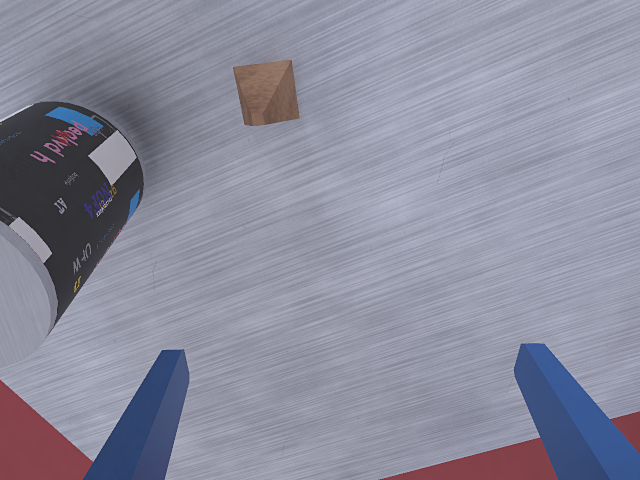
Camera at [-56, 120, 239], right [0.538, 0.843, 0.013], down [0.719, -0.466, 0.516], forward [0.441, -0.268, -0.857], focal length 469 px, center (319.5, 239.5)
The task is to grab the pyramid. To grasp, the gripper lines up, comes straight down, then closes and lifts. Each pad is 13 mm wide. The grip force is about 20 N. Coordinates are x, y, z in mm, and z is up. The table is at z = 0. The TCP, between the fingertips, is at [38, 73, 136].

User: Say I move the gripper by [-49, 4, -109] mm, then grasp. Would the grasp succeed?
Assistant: Yes.

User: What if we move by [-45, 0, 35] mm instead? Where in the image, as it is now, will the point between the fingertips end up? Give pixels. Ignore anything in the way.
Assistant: [248, 351]

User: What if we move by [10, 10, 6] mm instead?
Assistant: [399, 381]

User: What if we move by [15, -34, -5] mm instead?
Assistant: [290, 413]

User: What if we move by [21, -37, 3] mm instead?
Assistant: [288, 447]
